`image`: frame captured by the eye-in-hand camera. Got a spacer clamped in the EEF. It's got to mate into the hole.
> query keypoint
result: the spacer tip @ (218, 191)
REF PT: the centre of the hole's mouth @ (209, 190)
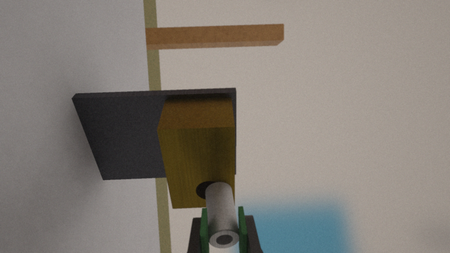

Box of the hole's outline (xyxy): [195, 181, 222, 199]
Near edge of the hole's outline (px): (209, 181)
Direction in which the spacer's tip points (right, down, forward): [-0.11, -0.57, 0.82]
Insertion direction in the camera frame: [-0.04, -0.57, 0.82]
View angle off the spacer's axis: 48°
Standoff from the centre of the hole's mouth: 0.7 mm
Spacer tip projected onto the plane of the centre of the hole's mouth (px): (218, 190)
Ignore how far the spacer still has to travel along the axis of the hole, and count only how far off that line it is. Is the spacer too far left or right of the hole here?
right
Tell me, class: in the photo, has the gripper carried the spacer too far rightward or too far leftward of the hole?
It has carried it too far rightward.
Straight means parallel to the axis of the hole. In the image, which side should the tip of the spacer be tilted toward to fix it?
Right
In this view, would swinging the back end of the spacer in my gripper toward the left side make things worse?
No
